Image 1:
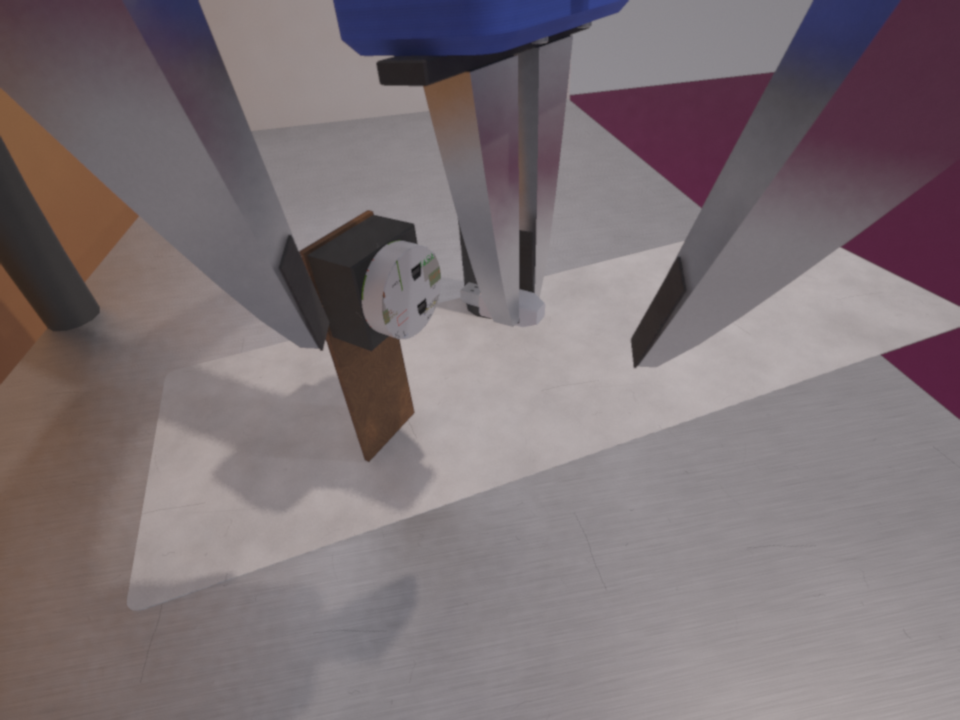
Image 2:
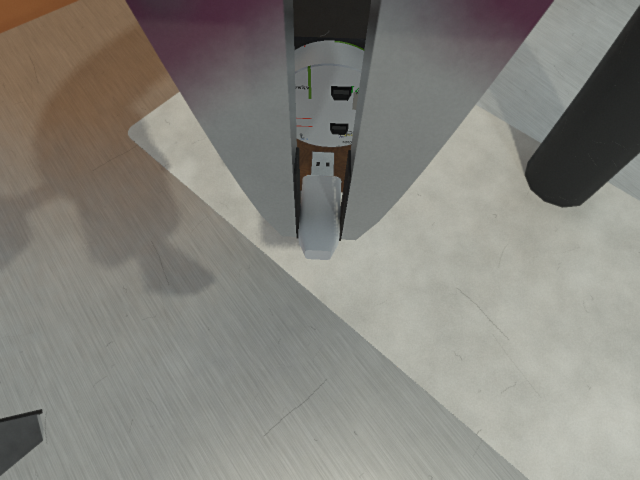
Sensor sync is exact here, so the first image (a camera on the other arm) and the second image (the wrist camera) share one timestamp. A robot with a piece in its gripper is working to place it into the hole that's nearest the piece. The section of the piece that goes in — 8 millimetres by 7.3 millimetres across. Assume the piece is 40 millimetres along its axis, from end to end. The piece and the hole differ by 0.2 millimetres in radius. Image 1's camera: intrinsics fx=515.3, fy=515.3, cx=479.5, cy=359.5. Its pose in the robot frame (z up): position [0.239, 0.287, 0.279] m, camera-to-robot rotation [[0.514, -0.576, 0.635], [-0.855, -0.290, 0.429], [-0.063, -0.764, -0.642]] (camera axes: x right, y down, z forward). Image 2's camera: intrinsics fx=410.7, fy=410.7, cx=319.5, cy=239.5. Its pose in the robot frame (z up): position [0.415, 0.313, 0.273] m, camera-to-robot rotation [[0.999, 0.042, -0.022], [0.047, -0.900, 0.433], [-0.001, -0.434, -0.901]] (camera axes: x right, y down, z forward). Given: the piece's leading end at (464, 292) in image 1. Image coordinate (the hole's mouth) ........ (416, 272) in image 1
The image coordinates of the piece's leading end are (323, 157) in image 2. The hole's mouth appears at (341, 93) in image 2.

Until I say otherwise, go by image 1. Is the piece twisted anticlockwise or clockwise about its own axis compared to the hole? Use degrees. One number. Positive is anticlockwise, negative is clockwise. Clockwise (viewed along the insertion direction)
-2
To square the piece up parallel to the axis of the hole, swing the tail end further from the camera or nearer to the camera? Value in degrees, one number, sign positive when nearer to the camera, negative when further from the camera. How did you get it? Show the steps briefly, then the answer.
If it were straight, the piece would be seen about 61° from end-on
It's seen about 61° from end-on
Its tail end leans 61 - 61 = 0°
=> 0
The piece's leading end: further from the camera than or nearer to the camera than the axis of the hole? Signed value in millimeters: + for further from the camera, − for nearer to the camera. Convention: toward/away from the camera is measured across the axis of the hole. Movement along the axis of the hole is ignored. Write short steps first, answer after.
Image 1: tip at (464, 292), hole at (416, 272)
Image 2: tip at (323, 157), hole at (341, 93)
Let g be the gap along the axis, d the offset away from image 1's camera, and s the offset downward in image 1
s ≈ 3.5 mm
In image 1 it looks 24.4 mm out along the axis: 0.82 g + 0.57 d = 24.4
In image 2 it looks -6.0 mm across the axis (right is positive): 0.78 d - 0.62 s = -6.0
Solving: g = 33.2 mm, d = -4.9 mm
=> -4.9
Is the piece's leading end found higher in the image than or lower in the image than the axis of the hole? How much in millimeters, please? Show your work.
Tip at (464, 292), hole at (416, 272)
Gap along the axis ≈ 33.2 mm
Pushed straight in, it lands at (409, 277)
Its miss has a component of 6.9 px toward the bottom of the picture
Scale that way ≈ 1.97 px/mm
Offset = 6.9 / 1.97 = 3.5 mm
=> Lower, 3.5 mm
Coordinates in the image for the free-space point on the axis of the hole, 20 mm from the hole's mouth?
(448, 280)
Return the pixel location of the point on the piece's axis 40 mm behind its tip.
(540, 313)
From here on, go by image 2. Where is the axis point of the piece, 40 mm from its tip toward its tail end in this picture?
(317, 254)
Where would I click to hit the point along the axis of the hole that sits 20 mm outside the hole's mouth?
(339, 131)
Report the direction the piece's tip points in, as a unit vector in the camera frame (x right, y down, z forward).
[0.05, -0.90, 0.43]
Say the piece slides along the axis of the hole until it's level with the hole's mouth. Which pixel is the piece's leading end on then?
(326, 92)
